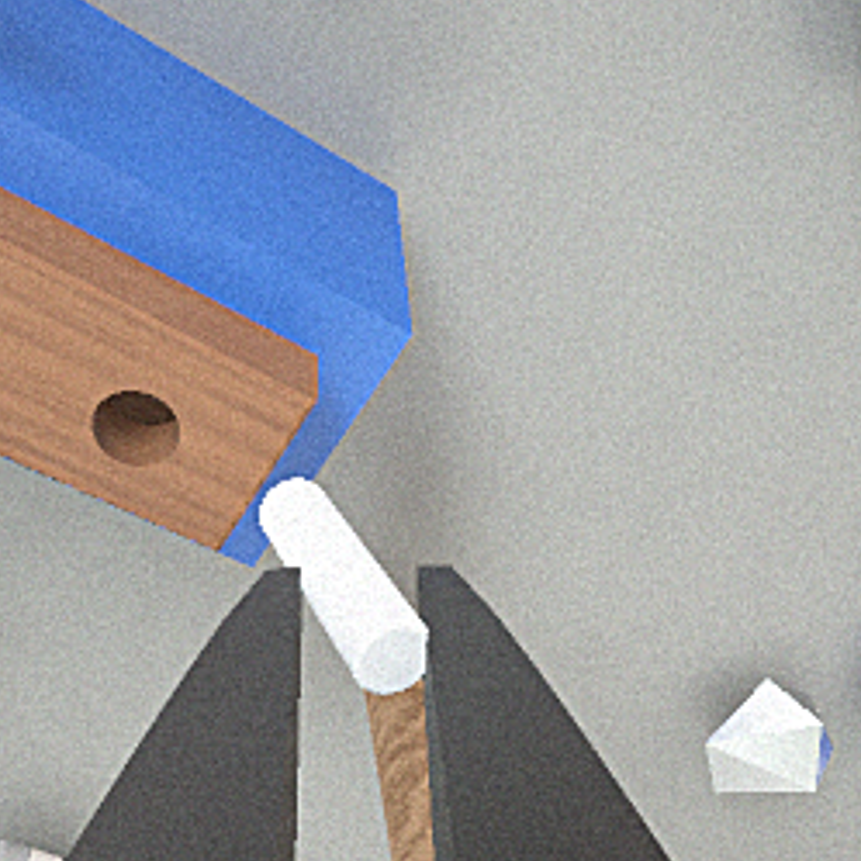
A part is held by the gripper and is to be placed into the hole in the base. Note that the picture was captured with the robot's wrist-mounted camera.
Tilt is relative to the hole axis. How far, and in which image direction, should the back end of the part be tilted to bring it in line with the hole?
17° to the left
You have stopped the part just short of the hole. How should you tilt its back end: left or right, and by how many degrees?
Left, 17°
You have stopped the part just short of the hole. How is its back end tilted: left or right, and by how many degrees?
Right, 17°
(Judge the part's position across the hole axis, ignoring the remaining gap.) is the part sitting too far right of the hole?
yes
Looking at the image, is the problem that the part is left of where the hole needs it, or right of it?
It's right of it.
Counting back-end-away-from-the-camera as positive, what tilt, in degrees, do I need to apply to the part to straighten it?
12 degrees
